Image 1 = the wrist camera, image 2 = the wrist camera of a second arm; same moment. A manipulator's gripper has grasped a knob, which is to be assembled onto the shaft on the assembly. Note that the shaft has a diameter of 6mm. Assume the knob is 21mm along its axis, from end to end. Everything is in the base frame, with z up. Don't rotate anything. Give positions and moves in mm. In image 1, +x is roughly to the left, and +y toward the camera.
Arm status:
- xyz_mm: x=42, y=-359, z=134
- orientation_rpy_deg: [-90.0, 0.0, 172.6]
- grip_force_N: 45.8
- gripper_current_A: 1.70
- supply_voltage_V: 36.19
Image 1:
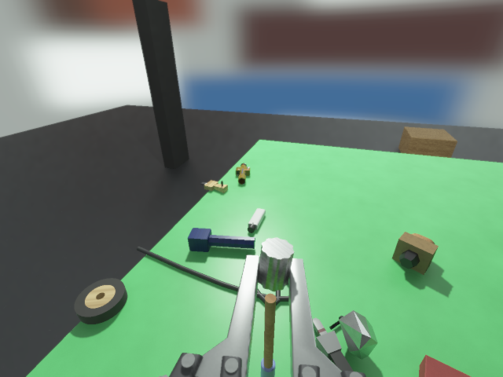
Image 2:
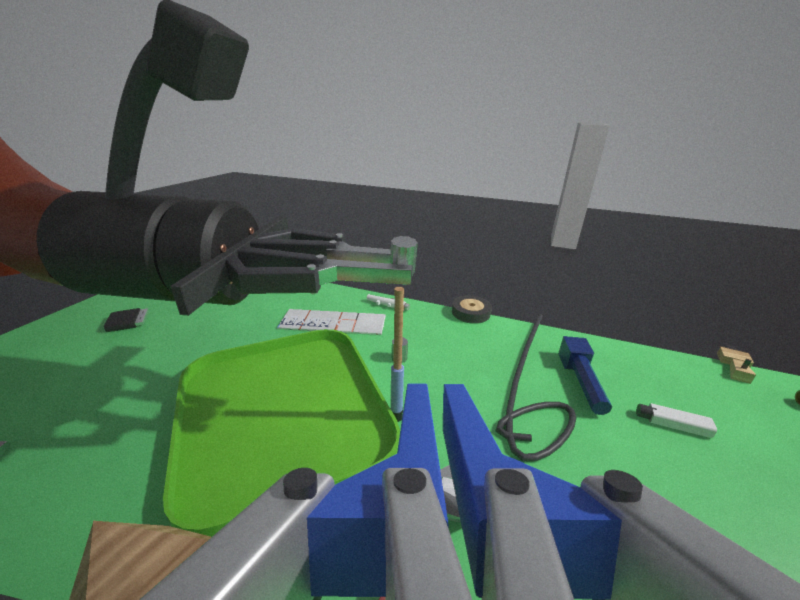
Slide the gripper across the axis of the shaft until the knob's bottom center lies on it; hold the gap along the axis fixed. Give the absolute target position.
x=43, y=-357, z=134
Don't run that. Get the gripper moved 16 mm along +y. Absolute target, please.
x=42, y=-343, z=134
